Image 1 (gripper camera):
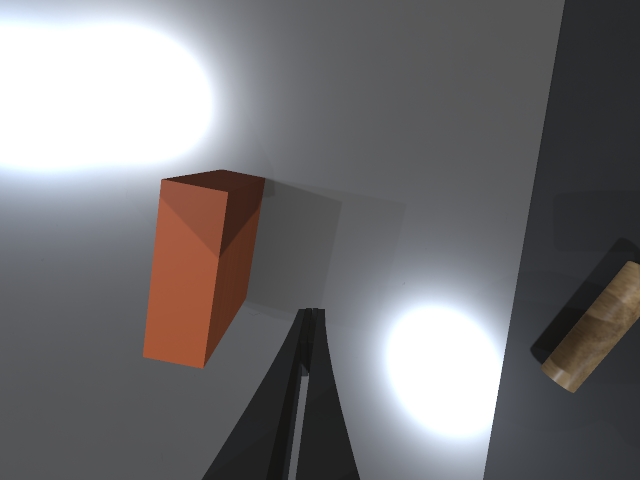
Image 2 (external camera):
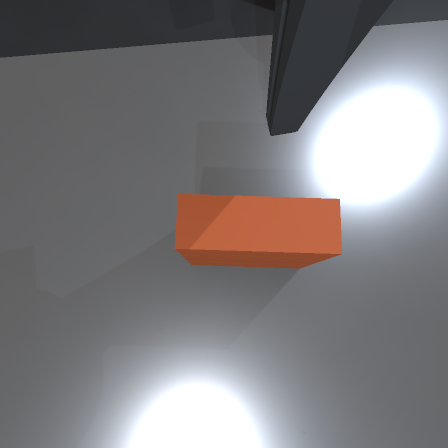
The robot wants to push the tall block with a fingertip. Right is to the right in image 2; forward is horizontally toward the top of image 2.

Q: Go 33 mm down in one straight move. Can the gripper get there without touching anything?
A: Yes.
